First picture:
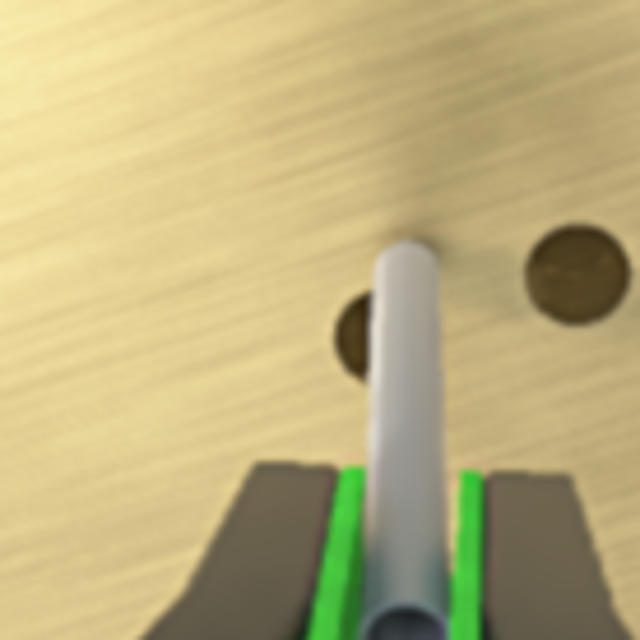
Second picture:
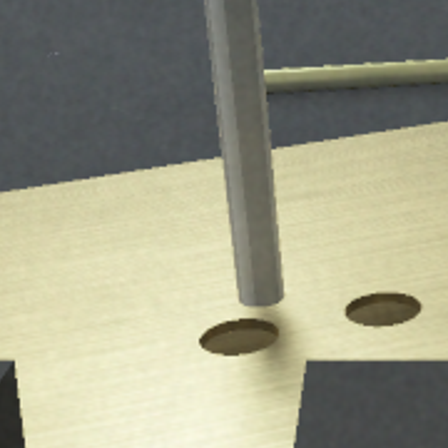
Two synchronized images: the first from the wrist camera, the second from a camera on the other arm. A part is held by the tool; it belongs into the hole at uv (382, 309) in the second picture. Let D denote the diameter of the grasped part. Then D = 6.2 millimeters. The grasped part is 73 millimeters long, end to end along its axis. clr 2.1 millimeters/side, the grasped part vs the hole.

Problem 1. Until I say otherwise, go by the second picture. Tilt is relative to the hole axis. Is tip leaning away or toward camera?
away
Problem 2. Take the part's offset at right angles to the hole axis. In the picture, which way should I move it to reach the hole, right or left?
right
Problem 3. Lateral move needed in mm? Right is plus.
16 mm
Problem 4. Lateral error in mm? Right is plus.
-16 mm
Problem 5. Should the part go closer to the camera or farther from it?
Closer
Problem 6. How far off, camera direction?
3 mm too far from the camera.
